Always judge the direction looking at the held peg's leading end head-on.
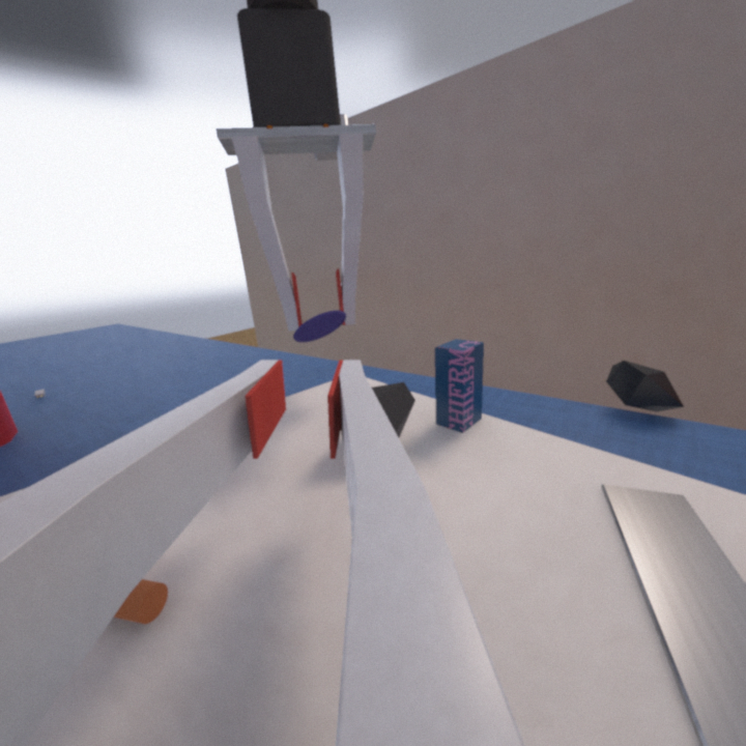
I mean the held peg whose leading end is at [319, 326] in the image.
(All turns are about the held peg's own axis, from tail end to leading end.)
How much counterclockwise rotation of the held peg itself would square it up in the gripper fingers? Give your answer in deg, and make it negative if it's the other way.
-20

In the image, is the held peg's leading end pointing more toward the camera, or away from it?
Toward

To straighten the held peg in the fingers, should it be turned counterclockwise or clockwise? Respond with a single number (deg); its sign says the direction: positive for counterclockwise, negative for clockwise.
-20
